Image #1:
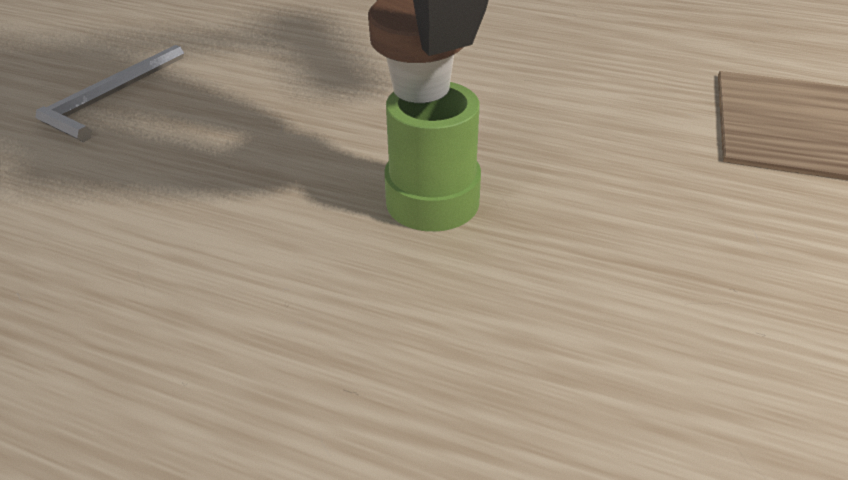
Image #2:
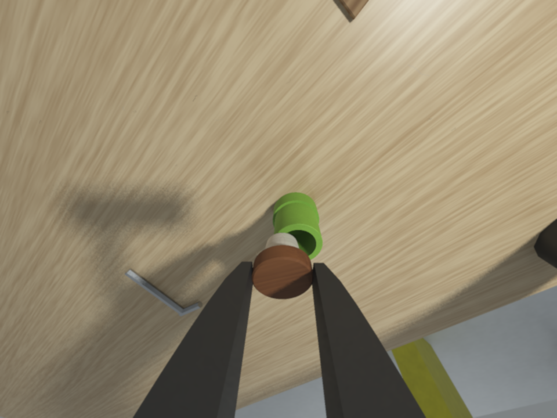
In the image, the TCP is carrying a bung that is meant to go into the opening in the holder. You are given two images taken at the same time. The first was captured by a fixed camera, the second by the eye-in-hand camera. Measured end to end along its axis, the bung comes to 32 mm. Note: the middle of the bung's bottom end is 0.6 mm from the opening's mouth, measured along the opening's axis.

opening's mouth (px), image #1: x=432, y=102
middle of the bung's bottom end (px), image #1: x=421, y=87
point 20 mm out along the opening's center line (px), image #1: x=432, y=52
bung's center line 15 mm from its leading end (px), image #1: x=419, y=51
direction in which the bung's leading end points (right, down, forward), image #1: [0.03, 0.72, 0.69]
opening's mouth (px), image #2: x=297, y=244
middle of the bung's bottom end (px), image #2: x=282, y=244
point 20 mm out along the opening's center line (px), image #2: x=299, y=265
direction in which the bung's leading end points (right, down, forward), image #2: [-0.01, -0.54, 0.84]
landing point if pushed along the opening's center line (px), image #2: x=282, y=244
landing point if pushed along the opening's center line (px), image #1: x=421, y=88
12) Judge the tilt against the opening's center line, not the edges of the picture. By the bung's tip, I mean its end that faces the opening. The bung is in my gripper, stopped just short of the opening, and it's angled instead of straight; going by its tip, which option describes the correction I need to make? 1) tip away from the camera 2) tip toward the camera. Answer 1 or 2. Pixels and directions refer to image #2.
1
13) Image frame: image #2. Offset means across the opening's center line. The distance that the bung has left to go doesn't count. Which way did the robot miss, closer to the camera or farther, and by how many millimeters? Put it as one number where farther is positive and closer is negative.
-0.9 mm
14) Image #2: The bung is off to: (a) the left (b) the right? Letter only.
a
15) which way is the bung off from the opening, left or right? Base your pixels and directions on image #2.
left
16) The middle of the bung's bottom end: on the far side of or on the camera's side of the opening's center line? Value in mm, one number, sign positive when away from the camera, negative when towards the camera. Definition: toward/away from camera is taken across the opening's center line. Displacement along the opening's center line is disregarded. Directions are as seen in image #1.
10.4
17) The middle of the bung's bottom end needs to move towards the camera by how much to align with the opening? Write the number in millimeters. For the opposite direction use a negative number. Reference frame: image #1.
10.4
